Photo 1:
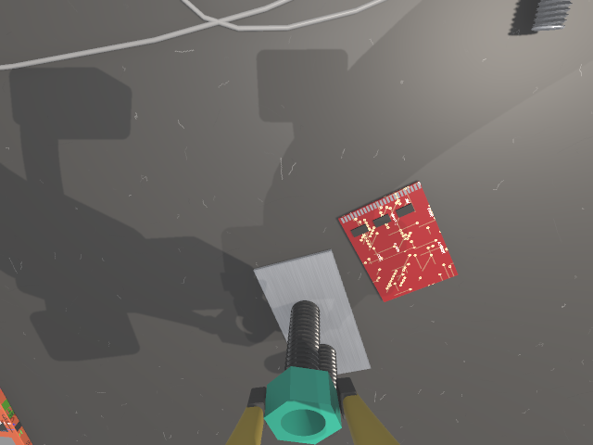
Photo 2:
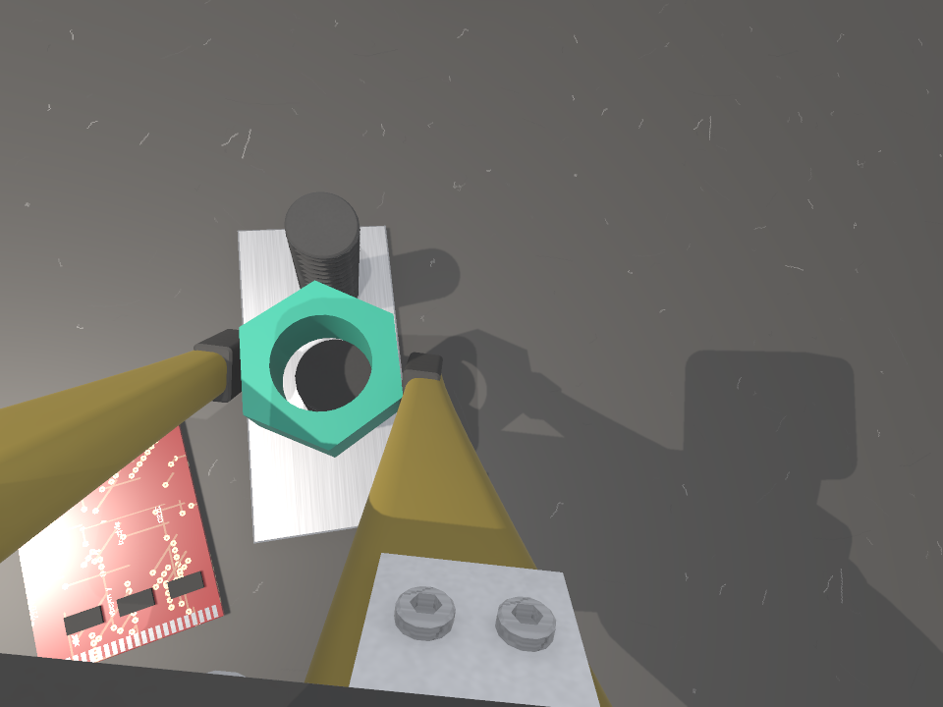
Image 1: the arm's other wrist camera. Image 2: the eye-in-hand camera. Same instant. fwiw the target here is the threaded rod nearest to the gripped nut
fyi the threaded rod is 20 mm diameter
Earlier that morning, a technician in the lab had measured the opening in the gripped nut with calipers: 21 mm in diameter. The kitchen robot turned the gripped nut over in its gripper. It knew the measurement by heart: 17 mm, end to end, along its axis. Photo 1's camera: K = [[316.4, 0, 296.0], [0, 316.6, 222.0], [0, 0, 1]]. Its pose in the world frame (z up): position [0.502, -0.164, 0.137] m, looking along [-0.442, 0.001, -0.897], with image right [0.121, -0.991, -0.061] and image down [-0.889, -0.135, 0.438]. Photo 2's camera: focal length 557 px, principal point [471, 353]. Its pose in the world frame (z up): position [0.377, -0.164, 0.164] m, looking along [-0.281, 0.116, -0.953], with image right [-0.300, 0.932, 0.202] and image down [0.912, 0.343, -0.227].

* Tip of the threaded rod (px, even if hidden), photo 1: [301, 382]
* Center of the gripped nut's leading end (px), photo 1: [302, 388]
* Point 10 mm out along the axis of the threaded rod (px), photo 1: [300, 399]
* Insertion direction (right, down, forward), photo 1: [0.06, -0.44, 0.90]
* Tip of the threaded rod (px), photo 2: [335, 376]
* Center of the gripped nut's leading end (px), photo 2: [328, 379]
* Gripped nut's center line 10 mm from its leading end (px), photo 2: [324, 370]
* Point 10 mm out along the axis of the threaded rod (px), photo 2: [333, 367]
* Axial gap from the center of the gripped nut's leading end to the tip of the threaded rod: 5.6 mm
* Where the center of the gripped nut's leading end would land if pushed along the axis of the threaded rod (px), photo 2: [329, 384]
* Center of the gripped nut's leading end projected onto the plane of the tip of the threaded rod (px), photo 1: [303, 379]

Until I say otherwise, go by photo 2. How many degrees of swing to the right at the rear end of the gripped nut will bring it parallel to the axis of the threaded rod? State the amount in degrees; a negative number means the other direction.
+3

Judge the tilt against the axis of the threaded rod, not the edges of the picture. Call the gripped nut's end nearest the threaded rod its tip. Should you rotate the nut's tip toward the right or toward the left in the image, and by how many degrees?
Toward the left, 3°

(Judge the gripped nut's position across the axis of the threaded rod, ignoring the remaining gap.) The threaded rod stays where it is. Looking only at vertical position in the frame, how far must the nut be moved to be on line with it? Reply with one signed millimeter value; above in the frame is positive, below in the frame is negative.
+2.1 mm

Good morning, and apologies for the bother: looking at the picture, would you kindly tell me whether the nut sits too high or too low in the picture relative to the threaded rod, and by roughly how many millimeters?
Too low, by 2.1 mm

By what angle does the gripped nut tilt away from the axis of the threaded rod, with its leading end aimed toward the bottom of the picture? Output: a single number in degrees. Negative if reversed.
+2
